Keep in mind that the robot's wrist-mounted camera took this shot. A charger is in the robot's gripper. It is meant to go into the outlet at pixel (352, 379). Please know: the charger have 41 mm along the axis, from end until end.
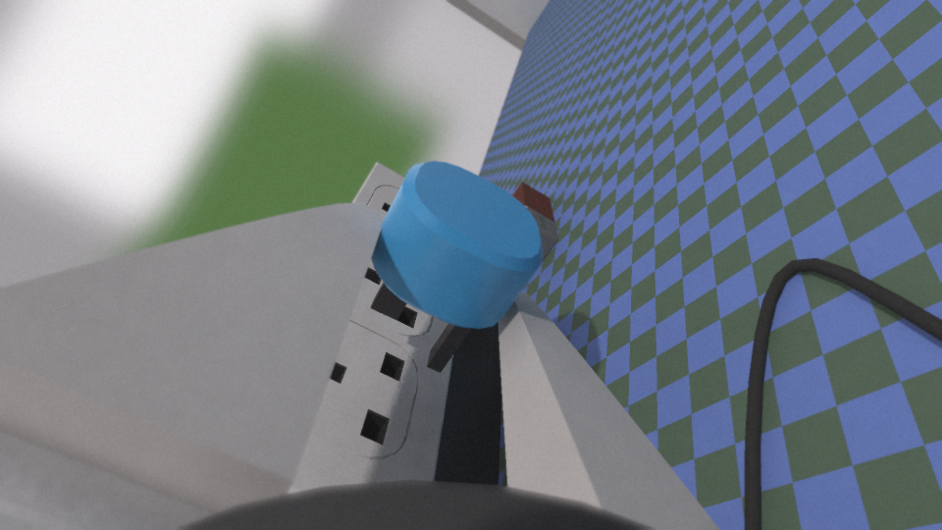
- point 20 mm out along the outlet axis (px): [385, 329]

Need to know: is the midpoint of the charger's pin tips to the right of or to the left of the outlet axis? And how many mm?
4.0 mm right

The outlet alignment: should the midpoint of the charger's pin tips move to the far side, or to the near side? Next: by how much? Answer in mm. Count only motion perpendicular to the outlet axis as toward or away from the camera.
16.6 mm to the near side
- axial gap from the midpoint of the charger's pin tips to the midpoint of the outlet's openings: 13.1 mm
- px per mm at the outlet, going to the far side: 2.8
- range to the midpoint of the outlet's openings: 15.0 cm
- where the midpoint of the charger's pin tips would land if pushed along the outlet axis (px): [388, 352]
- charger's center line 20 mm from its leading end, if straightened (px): [444, 271]
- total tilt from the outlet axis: 3°
